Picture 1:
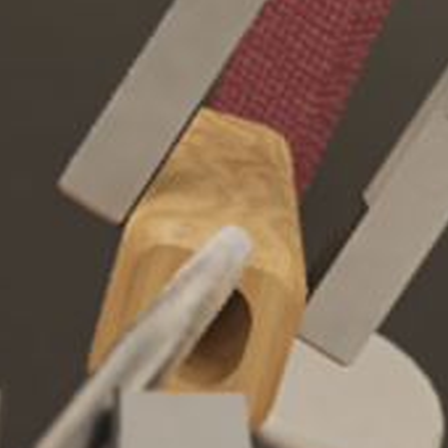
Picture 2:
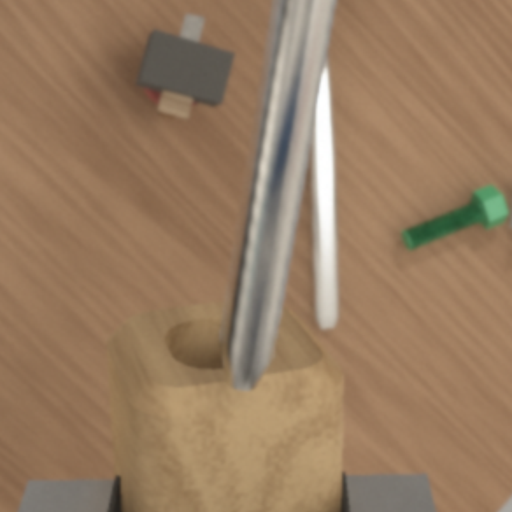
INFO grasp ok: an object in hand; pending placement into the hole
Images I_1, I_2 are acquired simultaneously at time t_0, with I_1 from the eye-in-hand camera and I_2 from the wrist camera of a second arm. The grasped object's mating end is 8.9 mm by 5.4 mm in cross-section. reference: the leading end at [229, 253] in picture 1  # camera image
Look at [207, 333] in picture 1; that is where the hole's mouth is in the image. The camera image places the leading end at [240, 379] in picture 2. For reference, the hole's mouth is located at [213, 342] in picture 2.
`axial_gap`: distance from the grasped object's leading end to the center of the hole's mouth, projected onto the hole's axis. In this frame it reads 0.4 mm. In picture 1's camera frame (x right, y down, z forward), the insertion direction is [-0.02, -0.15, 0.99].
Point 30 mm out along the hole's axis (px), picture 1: [200, 423]
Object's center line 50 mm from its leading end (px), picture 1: [142, 362]
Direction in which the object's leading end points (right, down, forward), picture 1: [0.13, -0.08, 0.99]
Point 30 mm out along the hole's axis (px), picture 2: [206, 85]
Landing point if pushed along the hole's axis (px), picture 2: [240, 382]
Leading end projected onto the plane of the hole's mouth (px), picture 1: [229, 252]
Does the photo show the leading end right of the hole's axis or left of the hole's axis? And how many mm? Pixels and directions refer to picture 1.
Right, 2 mm
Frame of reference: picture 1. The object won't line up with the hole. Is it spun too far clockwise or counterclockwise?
It's spun 7° too far clockwise.
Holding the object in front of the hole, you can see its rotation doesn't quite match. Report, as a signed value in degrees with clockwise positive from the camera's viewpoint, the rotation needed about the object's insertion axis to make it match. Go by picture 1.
-7 degrees
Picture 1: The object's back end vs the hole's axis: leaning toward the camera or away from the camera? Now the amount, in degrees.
Toward, 3°
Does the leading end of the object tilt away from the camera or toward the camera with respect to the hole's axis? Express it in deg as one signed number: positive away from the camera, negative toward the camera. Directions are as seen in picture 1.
3
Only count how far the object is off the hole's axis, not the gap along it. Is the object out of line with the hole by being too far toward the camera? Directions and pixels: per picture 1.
Yes
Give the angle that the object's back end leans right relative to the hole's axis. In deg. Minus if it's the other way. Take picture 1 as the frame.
-9
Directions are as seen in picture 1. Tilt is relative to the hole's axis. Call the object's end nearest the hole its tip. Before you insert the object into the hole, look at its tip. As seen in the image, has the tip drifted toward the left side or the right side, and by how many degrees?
The right side, 9 degrees
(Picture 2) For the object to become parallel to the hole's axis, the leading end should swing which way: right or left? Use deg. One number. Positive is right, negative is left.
10
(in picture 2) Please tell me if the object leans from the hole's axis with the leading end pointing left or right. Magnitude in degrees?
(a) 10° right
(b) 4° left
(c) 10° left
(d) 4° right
c
